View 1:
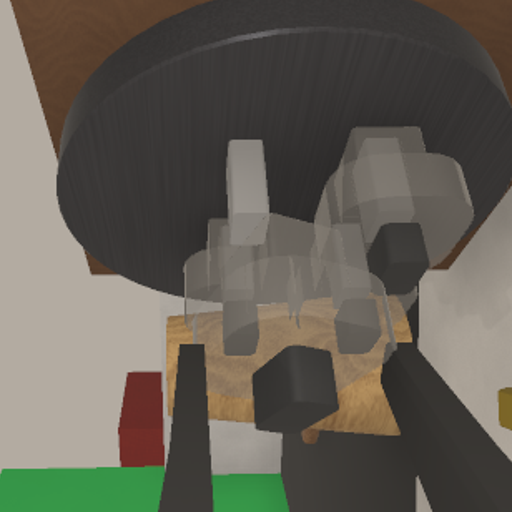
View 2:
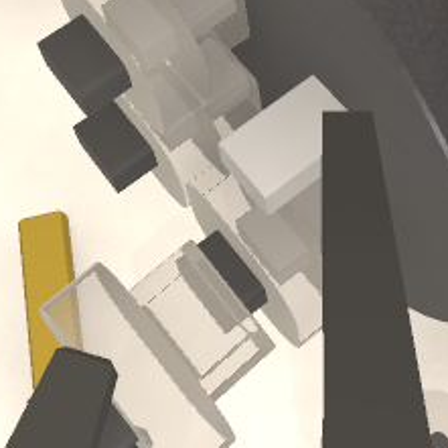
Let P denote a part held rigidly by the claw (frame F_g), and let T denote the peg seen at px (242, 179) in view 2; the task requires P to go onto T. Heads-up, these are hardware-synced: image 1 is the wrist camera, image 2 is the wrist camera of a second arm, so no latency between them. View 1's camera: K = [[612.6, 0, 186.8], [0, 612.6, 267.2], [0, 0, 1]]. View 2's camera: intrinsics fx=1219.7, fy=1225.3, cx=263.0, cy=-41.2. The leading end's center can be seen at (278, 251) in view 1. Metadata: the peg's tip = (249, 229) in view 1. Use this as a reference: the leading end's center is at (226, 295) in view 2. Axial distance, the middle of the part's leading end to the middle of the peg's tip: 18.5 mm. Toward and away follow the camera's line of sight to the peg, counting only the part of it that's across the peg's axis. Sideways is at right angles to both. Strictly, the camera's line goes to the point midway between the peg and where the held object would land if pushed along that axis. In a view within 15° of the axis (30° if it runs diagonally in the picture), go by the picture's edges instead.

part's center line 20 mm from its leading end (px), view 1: (285, 316)
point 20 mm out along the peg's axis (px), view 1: (253, 287)
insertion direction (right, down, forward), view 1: [-0.02, -0.87, 0.49]
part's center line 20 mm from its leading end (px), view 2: (155, 356)
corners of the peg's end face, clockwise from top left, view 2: (216, 140), (265, 198), (268, 218), (221, 162)
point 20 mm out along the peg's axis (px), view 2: (171, 231)
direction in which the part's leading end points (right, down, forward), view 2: [0.75, -0.56, 0.35]
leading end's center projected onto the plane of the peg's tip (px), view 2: (291, 245)
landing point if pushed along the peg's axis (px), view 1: (272, 195)

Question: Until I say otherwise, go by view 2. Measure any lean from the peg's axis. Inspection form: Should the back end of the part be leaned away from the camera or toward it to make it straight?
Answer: The back end should be leaned 2.1° away from the camera.

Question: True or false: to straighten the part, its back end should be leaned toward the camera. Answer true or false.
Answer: false

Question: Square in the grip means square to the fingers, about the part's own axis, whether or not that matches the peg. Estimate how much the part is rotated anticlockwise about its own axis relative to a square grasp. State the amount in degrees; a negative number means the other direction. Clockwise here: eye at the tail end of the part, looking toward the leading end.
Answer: -22.3

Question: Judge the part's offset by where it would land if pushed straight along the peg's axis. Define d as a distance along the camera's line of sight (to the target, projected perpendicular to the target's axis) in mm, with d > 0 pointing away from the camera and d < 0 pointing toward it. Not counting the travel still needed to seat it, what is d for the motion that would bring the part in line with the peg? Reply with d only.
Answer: 2

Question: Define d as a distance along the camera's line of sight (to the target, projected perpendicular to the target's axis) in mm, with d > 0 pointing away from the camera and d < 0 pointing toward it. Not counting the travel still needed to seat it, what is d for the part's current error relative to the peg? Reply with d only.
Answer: -2

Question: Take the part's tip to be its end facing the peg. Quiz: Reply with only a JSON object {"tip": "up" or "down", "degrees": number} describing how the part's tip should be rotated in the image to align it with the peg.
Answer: {"tip": "down", "degrees": 3.3}

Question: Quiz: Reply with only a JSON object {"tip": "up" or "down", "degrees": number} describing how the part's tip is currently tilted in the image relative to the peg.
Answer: {"tip": "up", "degrees": 3.3}

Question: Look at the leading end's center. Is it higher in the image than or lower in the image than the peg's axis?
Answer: lower

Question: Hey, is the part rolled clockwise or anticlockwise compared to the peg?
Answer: clockwise
